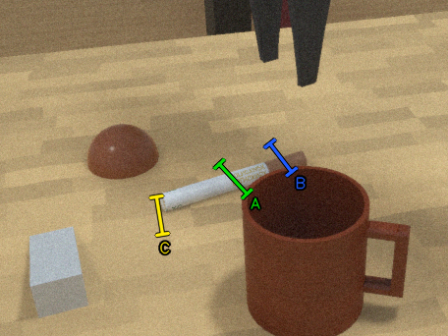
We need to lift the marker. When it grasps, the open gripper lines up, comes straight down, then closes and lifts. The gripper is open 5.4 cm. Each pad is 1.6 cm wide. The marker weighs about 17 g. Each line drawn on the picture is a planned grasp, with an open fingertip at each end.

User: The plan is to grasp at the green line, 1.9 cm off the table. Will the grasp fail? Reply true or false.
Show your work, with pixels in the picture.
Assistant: Open fingertips: [219, 164] and [246, 193]
Way in: clear.
Between the pads: nothing. They close 0.3 cm short of it.
Answer: true
